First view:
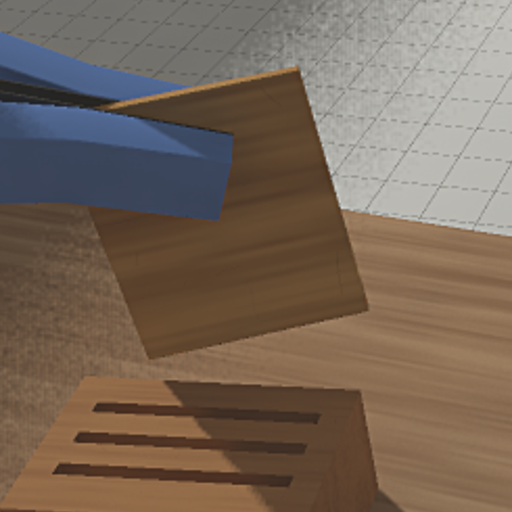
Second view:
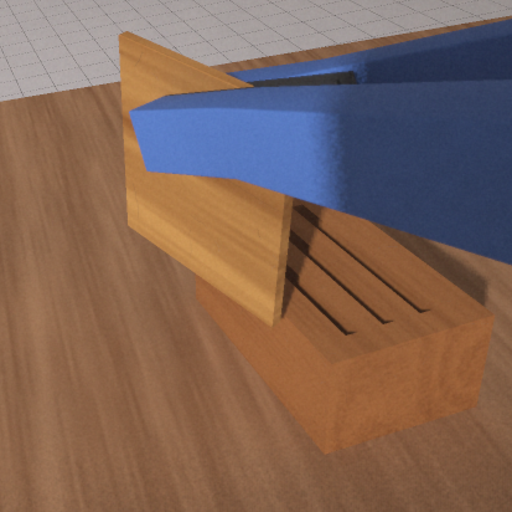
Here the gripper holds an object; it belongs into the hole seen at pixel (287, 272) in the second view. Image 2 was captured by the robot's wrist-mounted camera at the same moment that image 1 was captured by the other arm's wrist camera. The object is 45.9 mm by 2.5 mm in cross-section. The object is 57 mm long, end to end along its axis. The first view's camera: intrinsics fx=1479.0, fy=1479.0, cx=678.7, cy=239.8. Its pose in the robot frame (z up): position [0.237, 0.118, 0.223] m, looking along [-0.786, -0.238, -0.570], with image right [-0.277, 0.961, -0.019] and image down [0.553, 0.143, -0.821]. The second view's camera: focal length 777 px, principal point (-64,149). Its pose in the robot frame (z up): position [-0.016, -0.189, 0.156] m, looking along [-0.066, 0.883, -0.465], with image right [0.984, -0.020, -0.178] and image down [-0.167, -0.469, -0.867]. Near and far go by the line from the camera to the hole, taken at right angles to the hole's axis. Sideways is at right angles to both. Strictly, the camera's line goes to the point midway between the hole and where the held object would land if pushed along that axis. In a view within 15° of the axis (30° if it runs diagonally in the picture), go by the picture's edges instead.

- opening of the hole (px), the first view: (206,412)
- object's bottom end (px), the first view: (260,332)
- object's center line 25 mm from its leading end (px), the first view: (225,233)
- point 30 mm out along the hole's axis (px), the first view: (174,292)
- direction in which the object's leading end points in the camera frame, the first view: [0.12, 0.83, 0.54]
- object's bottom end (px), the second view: (197,270)
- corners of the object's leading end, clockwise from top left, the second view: (128,226), (135,221), (280,322), (272,328)
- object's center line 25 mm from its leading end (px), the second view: (198,189)
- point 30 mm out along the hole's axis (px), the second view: (292,165)
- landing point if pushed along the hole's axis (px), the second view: (197,283)
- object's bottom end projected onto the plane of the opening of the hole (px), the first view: (263,348)
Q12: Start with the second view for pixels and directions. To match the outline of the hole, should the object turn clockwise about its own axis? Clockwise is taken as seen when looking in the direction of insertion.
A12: yes
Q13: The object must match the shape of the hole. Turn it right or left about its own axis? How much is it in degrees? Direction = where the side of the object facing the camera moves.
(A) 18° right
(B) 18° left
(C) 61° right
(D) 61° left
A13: B
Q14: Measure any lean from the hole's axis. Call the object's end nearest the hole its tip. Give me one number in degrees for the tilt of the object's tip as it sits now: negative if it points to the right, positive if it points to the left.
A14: +2°
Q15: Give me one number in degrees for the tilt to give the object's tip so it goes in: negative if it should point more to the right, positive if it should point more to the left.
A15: -2°
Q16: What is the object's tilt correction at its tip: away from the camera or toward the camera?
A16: The tip needs 6° toward the camera.
